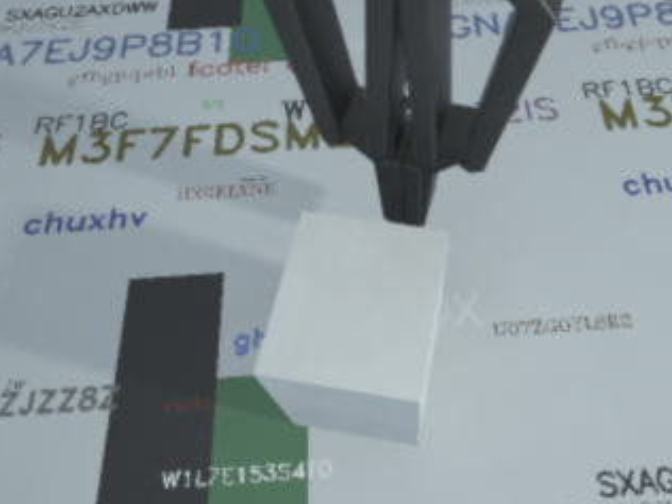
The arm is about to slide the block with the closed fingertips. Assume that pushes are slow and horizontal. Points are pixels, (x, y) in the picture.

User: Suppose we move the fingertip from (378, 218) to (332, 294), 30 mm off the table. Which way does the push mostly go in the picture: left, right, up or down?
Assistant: down

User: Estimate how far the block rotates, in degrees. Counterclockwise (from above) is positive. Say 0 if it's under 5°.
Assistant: 13
